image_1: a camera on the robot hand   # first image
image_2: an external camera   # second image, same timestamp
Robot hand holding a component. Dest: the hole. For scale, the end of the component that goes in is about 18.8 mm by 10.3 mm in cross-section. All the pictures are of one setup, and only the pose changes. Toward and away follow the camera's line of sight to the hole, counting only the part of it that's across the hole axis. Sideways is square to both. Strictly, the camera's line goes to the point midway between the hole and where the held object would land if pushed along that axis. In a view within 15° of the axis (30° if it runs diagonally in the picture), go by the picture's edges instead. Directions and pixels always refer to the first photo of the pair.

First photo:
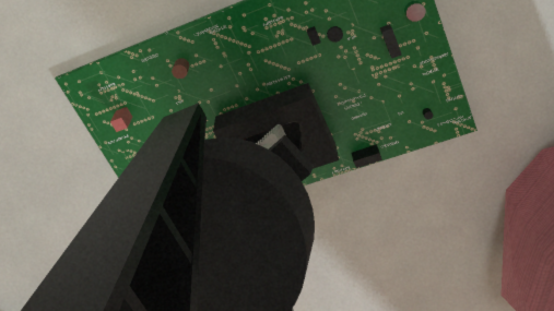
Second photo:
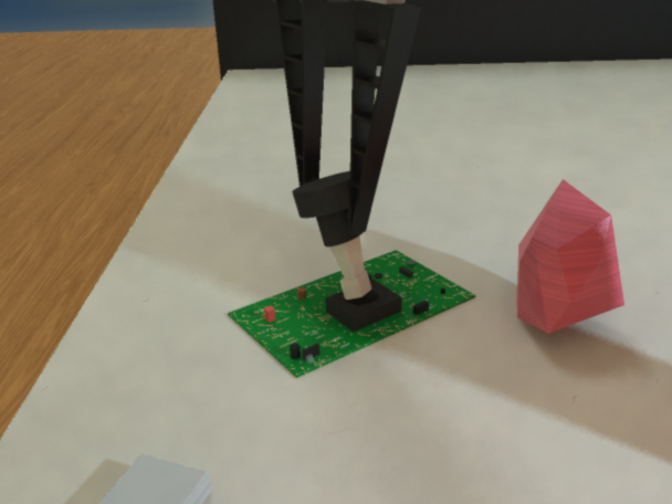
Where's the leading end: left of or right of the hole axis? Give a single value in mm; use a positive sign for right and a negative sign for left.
-2
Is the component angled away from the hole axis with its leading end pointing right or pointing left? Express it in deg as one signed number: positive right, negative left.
11

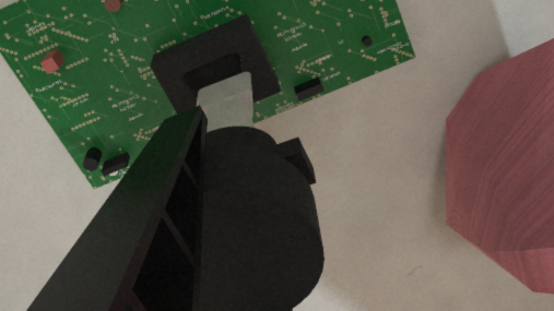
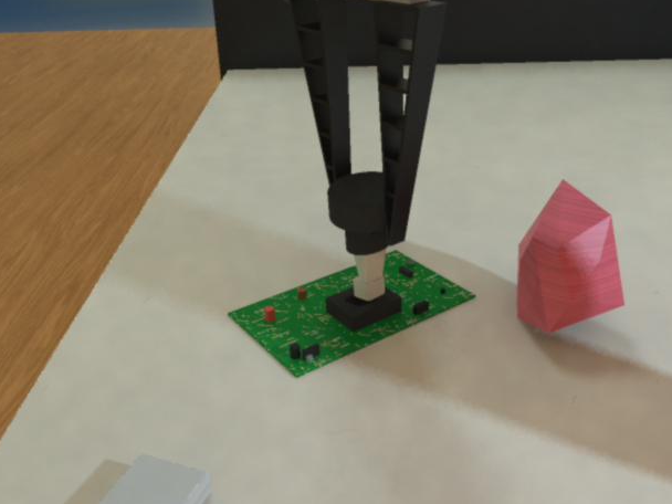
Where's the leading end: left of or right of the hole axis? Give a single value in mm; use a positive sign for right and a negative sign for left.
4
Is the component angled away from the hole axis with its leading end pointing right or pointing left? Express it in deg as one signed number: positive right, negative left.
3
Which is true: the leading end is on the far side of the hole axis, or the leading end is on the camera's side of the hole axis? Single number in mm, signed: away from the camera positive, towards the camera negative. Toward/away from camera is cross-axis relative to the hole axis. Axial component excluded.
3

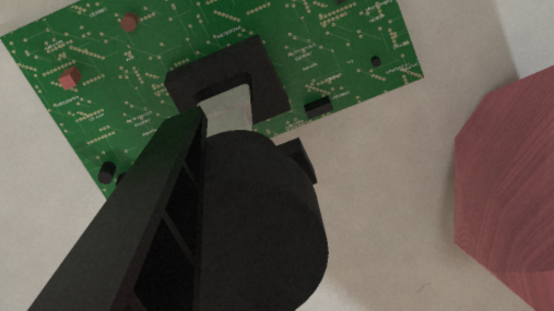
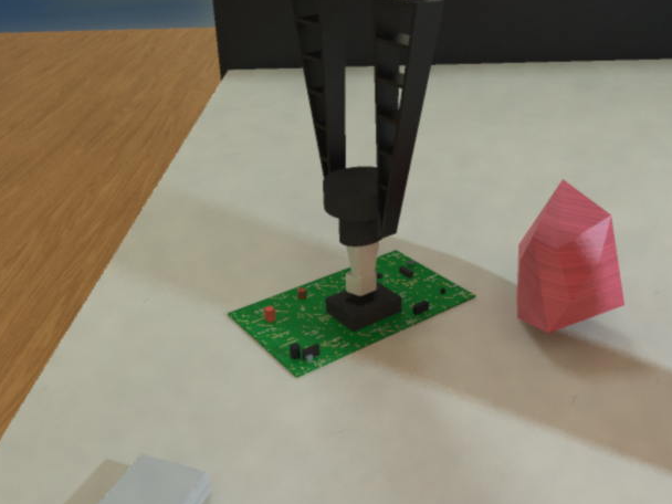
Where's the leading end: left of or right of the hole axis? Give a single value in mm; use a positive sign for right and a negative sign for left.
0
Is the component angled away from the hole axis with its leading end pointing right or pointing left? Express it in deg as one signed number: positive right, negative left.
0
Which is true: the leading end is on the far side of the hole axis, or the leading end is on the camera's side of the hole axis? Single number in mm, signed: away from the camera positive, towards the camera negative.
0

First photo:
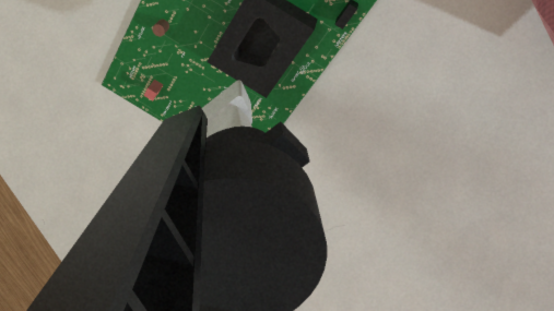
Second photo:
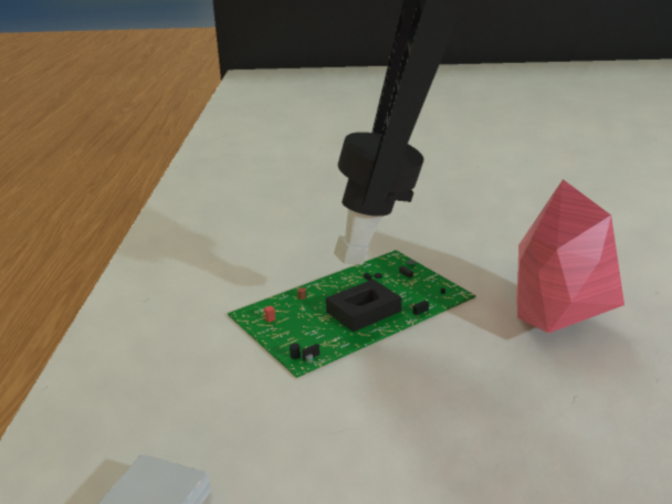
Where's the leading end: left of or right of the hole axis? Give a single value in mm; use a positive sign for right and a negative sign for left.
0
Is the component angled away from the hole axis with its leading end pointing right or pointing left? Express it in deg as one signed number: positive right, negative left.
-12
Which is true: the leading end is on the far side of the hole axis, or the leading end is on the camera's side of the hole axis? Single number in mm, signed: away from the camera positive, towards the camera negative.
9

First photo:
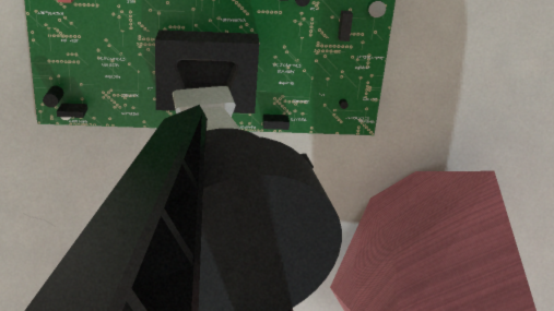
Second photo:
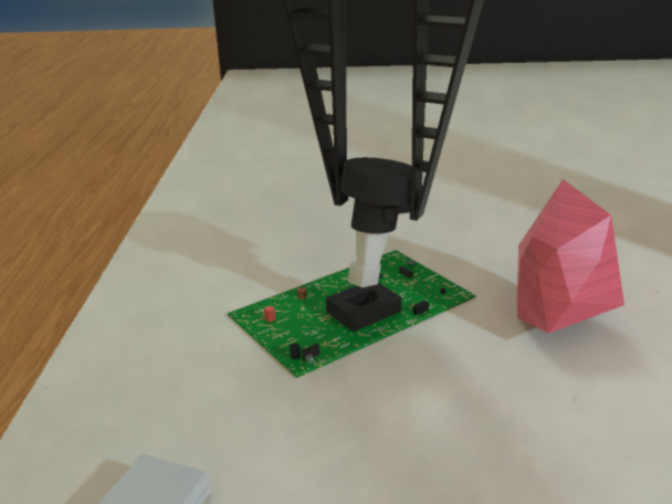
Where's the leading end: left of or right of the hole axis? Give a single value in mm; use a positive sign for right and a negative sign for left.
-1
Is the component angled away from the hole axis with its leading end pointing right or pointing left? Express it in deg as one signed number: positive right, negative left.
-11
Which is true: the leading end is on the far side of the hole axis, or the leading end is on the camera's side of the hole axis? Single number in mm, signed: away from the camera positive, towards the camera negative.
3
